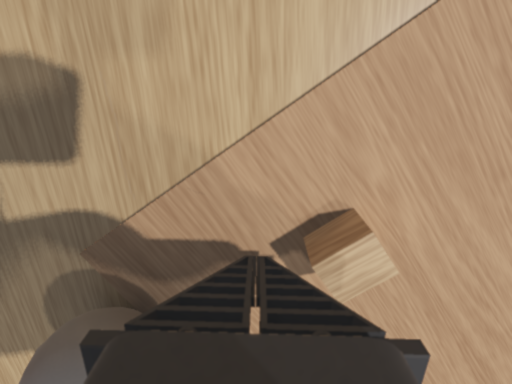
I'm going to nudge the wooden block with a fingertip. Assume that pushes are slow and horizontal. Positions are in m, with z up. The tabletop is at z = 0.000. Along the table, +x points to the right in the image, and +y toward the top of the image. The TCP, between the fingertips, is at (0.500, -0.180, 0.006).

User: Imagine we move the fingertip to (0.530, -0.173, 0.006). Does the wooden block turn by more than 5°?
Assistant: Yes

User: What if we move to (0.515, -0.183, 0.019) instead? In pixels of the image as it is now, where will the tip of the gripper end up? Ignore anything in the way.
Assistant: (293, 286)

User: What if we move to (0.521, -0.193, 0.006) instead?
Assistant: (300, 283)

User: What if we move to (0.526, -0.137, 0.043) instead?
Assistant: (350, 200)

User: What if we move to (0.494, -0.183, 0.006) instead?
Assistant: (242, 265)

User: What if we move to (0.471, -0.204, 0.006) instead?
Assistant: (194, 302)
